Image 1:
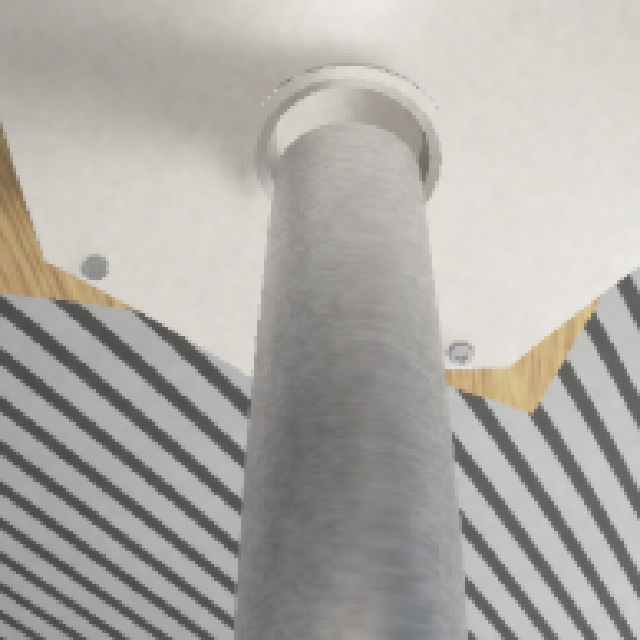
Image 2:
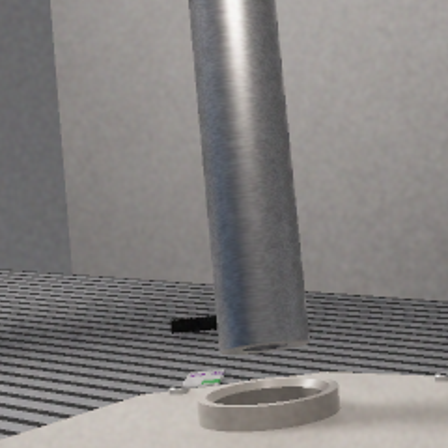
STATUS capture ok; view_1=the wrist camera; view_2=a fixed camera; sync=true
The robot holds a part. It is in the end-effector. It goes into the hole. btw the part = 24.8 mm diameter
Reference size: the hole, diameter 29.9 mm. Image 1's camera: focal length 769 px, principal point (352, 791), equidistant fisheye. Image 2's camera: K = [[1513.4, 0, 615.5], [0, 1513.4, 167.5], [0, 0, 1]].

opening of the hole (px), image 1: (348, 160)
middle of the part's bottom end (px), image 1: (347, 180)
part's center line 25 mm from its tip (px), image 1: (348, 259)
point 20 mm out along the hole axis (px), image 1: (347, 186)
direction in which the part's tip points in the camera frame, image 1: [-0.01, -0.97, 0.24]
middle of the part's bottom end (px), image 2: (265, 347)
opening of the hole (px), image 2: (268, 391)
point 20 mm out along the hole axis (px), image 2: (263, 320)
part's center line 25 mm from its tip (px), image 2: (256, 259)
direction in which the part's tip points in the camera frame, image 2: [0.14, 0.97, -0.20]
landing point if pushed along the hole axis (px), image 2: (268, 390)
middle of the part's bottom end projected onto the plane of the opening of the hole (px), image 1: (348, 165)

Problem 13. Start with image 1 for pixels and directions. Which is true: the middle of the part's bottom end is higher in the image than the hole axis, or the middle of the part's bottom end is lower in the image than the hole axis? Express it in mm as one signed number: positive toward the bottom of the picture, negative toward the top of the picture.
1.1

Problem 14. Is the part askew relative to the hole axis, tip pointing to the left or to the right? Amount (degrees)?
1° left

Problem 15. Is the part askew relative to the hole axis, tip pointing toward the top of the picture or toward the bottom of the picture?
up

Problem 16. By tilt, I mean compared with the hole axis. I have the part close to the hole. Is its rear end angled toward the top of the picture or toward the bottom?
Bottom

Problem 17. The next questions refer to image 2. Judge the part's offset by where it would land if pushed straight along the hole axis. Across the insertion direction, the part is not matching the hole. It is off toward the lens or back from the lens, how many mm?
Back from the lens, 1.1 mm.

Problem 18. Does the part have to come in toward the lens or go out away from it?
in
